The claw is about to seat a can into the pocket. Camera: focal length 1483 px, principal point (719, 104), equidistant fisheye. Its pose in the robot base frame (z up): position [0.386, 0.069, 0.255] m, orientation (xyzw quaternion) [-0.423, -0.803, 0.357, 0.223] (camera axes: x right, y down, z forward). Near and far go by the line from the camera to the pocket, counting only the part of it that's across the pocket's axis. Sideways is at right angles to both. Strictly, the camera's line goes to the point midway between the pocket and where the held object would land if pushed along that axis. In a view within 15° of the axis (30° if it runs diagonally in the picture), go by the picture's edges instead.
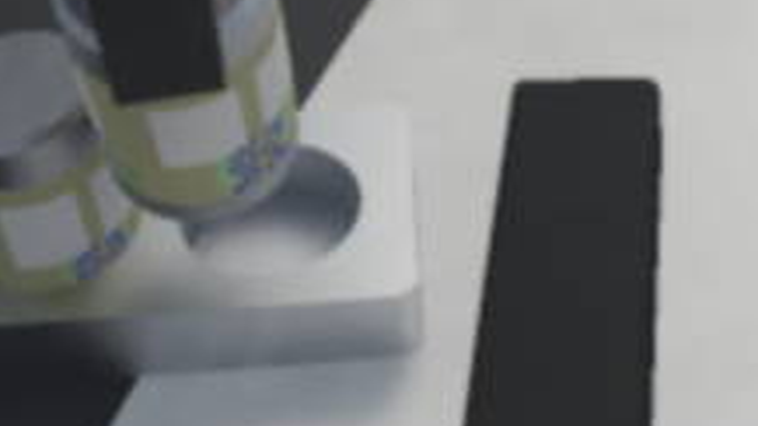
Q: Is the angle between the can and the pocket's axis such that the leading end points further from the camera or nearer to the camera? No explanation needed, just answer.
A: further

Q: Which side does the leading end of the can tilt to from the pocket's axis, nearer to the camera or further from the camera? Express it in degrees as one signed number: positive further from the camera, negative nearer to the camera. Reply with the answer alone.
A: 13

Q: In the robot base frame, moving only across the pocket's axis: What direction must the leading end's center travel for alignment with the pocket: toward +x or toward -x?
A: -x

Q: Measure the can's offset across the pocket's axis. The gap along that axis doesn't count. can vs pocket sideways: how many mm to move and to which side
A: 11 mm, right

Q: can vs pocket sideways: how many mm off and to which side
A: 11 mm, left

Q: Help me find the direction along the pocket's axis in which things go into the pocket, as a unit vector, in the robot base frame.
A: [0.00, 0.00, -1.00]

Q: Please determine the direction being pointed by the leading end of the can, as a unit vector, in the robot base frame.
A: [-0.15, -0.18, -0.97]

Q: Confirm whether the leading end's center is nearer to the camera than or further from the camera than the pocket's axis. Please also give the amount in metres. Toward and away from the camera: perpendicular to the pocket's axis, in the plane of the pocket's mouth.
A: nearer, 0.007 m

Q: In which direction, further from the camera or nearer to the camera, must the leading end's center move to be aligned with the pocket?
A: further
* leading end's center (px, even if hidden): (204, 144)
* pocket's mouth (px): (269, 206)
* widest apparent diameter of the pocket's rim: 186 px
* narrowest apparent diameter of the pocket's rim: 129 px
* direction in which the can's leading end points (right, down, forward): [-0.12, 0.60, 0.79]
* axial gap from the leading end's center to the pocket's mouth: 0.029 m
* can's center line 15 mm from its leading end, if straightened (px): (192, 89)
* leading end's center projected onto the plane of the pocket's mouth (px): (226, 239)
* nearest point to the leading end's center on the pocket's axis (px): (250, 111)
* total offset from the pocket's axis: 0.014 m
